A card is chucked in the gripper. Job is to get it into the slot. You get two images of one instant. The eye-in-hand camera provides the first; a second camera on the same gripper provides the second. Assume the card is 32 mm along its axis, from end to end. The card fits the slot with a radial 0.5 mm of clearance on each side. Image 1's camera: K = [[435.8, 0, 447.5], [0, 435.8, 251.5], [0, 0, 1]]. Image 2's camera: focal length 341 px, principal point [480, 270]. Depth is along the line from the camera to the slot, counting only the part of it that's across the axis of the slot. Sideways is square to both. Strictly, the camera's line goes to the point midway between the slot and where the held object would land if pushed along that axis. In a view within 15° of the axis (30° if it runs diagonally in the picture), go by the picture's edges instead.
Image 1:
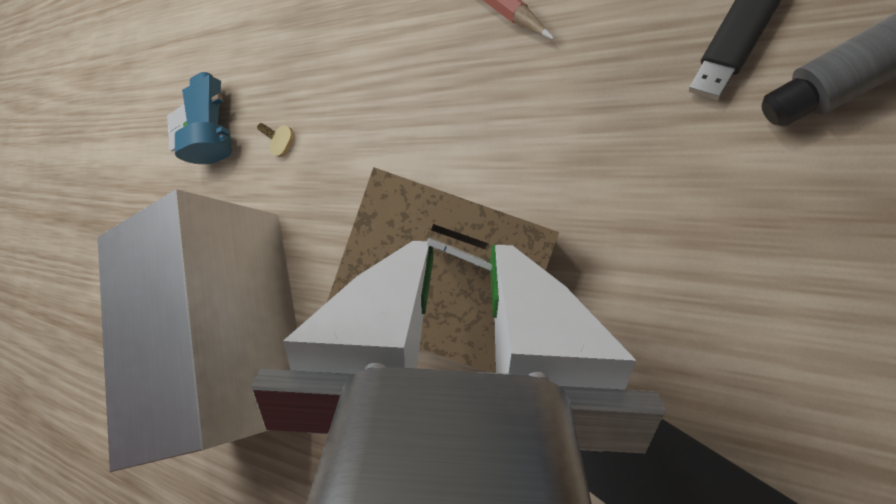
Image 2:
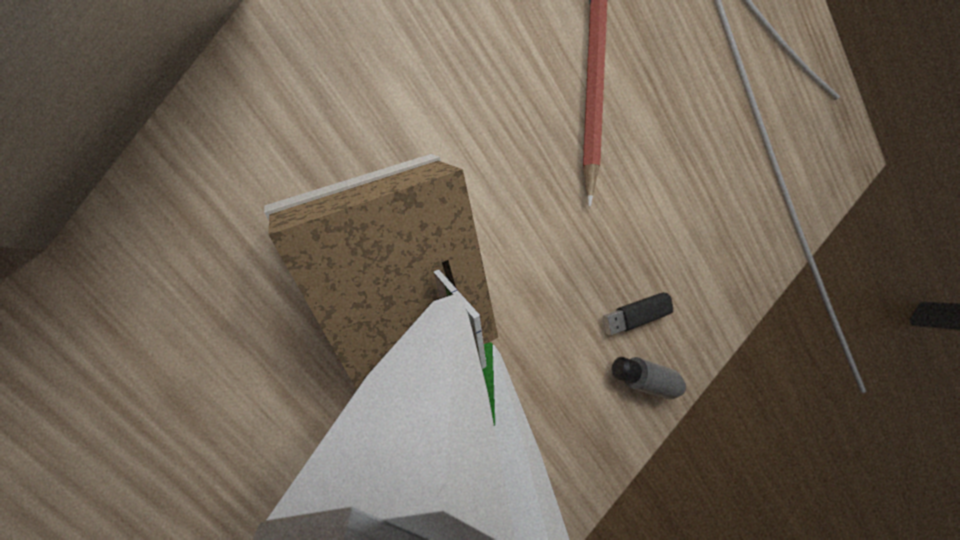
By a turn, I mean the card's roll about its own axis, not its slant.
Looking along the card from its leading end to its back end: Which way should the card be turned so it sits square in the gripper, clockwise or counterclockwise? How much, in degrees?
Clockwise, 20°
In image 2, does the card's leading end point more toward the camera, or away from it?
Away
